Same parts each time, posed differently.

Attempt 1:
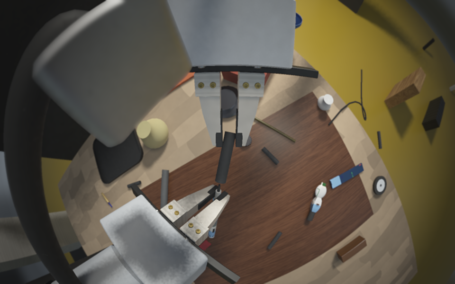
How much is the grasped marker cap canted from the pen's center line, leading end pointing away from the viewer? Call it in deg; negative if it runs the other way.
-31
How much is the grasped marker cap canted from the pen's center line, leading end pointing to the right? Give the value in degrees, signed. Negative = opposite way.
-2
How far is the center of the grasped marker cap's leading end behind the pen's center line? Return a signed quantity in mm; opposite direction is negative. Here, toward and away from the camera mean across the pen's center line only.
-5
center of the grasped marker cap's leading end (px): (220, 181)
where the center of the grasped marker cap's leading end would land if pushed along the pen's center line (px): (219, 189)
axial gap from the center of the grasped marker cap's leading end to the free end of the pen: 11 mm

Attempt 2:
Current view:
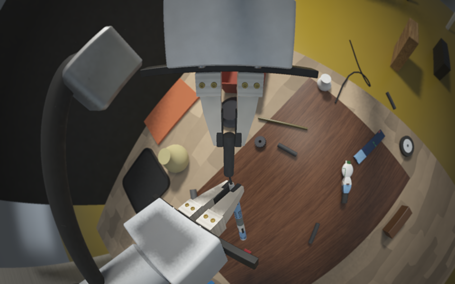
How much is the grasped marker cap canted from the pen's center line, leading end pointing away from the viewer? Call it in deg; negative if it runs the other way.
+7
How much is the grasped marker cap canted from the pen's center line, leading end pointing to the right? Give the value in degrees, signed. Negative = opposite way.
-9
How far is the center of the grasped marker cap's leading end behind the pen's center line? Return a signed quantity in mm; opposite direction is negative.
-1
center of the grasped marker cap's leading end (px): (228, 174)
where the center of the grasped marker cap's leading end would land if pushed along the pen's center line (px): (229, 177)
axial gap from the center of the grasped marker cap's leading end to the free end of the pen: 5 mm

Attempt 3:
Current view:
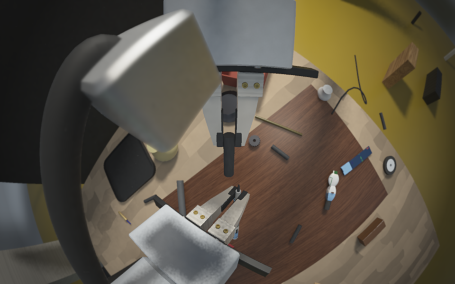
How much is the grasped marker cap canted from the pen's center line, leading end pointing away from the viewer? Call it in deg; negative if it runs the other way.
0
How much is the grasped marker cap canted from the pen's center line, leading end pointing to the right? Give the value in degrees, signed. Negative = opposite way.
0
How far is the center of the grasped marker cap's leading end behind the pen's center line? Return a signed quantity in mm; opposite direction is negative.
+5
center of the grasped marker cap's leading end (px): (228, 174)
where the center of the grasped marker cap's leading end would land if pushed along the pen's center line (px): (228, 181)
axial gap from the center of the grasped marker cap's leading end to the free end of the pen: 10 mm

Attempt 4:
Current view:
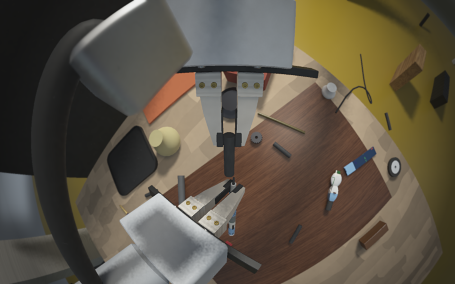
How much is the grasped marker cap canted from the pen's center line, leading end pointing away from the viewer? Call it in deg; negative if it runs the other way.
0
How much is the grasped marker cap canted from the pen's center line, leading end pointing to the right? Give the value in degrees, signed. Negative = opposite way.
+1
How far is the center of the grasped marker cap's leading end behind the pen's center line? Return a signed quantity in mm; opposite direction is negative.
+2
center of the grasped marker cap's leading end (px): (229, 174)
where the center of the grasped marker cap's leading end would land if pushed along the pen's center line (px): (229, 175)
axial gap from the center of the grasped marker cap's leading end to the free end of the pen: 3 mm

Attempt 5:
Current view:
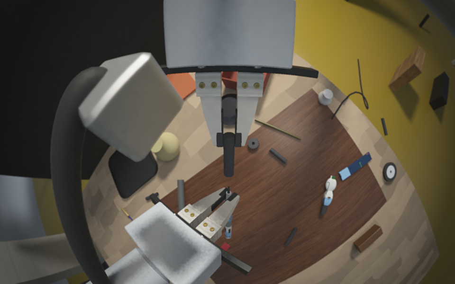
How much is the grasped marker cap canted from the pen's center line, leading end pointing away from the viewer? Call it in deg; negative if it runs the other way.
0
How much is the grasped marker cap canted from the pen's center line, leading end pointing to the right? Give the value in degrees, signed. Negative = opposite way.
0
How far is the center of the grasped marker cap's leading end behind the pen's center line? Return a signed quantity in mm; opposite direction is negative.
0
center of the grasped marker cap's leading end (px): (228, 174)
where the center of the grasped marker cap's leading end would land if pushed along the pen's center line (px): (228, 186)
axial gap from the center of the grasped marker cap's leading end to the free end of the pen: 19 mm

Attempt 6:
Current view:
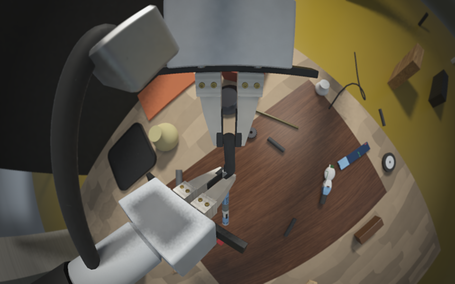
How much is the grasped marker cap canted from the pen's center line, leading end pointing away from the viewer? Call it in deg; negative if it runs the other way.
+8
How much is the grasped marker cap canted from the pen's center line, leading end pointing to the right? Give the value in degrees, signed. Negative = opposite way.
+2
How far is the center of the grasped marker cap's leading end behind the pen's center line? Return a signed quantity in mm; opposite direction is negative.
-11
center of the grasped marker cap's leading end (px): (230, 170)
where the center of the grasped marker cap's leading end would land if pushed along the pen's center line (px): (230, 171)
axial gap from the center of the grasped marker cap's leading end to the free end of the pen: 1 mm

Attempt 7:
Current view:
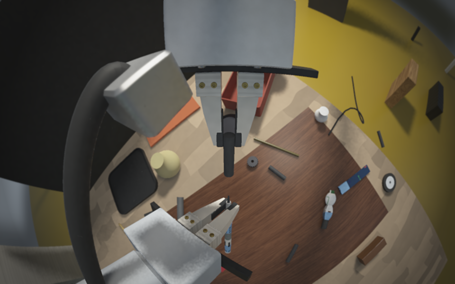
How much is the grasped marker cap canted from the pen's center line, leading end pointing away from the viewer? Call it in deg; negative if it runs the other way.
+9
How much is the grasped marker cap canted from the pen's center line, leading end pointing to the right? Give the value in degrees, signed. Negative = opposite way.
0
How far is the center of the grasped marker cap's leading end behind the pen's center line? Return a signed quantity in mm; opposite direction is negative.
0
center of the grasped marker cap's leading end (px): (228, 174)
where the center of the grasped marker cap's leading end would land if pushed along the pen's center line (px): (228, 196)
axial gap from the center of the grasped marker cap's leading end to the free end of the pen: 29 mm

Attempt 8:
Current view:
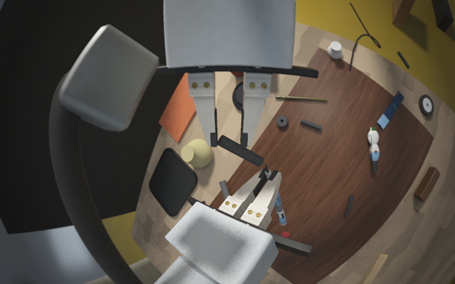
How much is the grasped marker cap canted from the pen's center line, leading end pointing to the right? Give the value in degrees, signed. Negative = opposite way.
+35
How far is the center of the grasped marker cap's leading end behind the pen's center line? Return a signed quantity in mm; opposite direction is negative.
0
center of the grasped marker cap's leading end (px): (260, 162)
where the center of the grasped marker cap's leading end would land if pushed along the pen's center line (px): (262, 166)
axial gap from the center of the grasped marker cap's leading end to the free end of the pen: 6 mm
